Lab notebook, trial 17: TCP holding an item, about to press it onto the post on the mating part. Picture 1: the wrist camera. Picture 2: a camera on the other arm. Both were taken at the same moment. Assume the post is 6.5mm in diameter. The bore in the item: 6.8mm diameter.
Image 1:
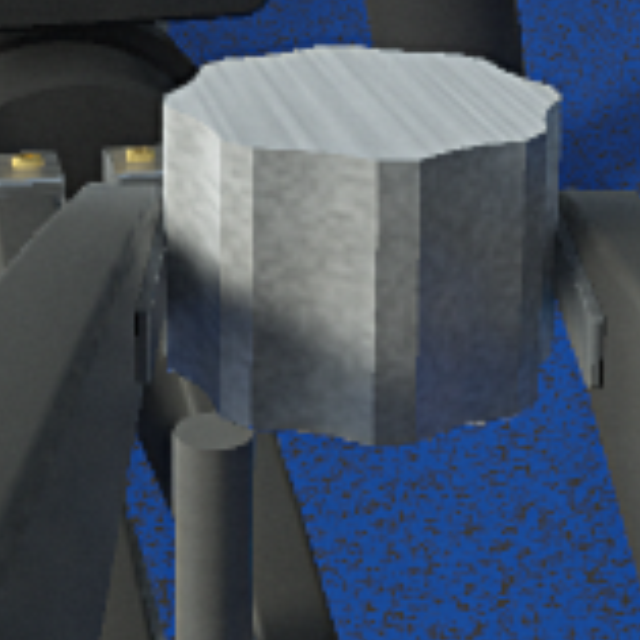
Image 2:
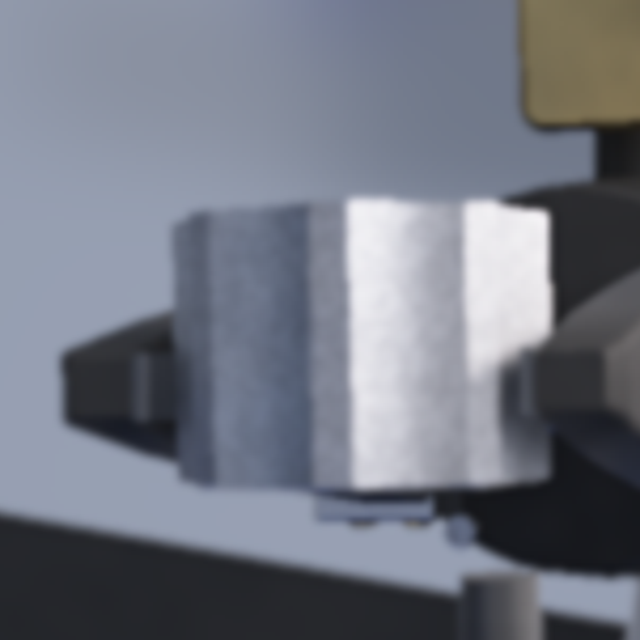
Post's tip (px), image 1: (214, 430)
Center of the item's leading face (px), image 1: (359, 354)
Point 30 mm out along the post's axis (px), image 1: (214, 74)
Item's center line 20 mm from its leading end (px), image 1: (363, 112)
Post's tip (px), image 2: (499, 574)
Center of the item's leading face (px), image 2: (363, 480)
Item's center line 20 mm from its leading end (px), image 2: (359, 236)
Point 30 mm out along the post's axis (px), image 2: (494, 198)
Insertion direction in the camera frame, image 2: [0.02, 1.00, 0.07]
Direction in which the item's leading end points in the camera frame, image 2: [0.02, 1.00, 0.07]
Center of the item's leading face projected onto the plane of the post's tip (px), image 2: (365, 571)
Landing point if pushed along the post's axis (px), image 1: (358, 443)

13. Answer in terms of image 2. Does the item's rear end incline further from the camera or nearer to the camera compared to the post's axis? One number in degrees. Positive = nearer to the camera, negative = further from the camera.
0

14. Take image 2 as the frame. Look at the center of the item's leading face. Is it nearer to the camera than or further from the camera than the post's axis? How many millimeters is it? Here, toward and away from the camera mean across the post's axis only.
Further, 4.3 mm

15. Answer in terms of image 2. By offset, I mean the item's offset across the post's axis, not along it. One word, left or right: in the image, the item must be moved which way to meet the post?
right
